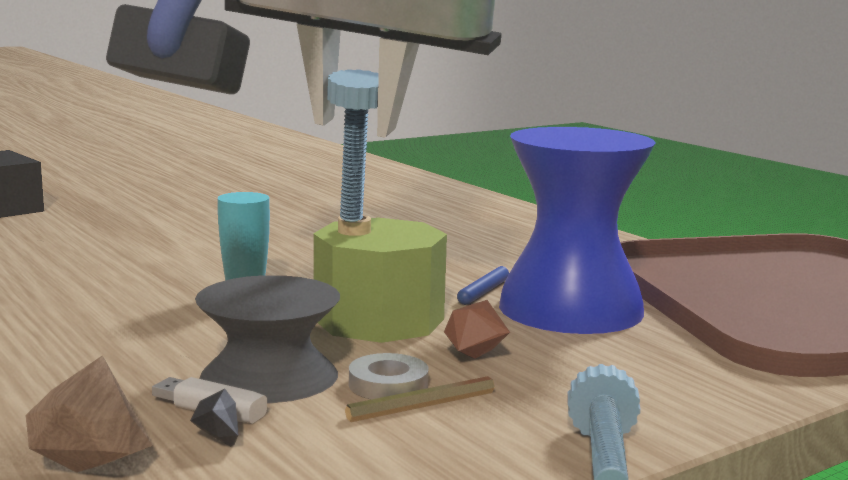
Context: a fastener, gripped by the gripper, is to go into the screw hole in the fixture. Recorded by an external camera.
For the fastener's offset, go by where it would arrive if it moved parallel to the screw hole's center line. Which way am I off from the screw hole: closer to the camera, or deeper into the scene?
Closer to the camera.
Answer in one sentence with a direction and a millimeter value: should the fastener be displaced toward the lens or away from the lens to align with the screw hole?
It should be displaced 7 mm away from the lens.
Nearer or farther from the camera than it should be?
nearer
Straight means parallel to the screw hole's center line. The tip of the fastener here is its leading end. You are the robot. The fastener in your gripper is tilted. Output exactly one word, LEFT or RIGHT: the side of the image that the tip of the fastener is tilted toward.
LEFT
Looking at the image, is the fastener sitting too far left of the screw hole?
Yes
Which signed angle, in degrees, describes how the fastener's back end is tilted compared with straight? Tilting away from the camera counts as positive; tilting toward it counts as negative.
-11°
